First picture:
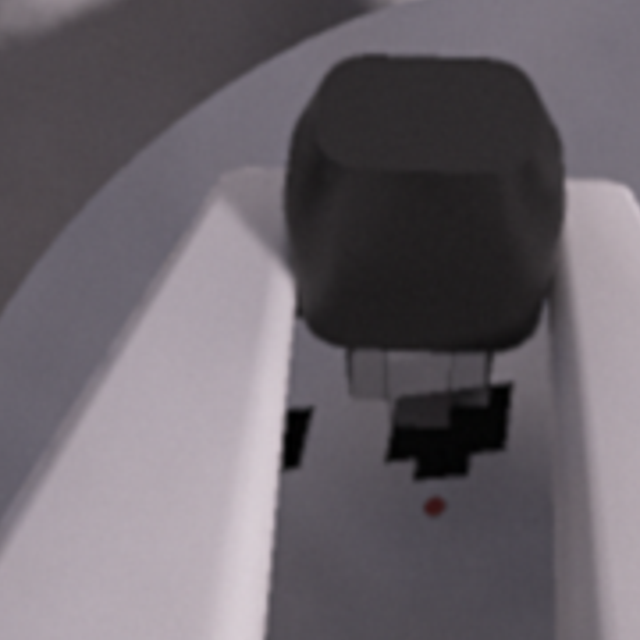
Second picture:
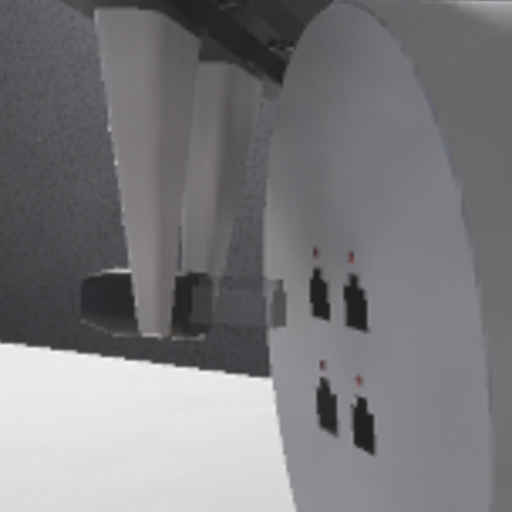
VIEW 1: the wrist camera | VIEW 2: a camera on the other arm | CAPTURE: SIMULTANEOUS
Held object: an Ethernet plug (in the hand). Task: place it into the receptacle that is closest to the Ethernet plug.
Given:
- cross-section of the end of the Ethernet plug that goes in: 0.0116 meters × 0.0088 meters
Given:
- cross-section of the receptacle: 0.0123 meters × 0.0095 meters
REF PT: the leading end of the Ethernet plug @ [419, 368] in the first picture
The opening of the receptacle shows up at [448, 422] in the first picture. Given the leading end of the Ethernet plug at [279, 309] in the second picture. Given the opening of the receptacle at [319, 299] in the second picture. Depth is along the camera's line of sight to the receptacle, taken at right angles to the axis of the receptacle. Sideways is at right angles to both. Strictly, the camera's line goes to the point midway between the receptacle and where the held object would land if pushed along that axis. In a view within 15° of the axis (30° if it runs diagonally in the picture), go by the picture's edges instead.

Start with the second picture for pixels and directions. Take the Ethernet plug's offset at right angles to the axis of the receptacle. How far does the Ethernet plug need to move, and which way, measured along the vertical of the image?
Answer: 1.2 mm toward the top
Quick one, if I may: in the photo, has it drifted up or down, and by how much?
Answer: Down, 1.2 mm
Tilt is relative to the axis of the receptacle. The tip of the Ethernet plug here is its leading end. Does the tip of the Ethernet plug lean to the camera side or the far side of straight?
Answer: It leans to the camera side, by 28°.
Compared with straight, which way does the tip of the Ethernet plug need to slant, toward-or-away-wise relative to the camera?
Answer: Away from the camera
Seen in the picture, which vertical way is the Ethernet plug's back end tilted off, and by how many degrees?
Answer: Up, 8°
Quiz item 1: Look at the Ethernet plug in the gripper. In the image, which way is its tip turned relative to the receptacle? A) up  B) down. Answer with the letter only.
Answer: B
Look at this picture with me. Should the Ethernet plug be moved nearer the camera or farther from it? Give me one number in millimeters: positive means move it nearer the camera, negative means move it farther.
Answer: +0.8 mm
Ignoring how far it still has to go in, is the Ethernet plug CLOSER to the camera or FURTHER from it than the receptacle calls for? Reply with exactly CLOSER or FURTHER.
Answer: FURTHER
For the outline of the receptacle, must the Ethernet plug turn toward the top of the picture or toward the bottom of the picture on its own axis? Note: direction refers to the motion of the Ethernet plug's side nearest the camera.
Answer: Down
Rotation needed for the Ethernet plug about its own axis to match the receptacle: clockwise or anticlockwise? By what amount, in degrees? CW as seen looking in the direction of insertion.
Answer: Clockwise, 5°
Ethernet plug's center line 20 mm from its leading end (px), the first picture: [423, 248]
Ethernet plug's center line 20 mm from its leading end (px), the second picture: [173, 304]
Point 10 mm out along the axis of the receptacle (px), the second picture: [266, 304]
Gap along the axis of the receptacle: 7.6 mm
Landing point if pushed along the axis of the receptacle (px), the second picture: [318, 305]
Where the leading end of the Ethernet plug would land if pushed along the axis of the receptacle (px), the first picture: [456, 410]
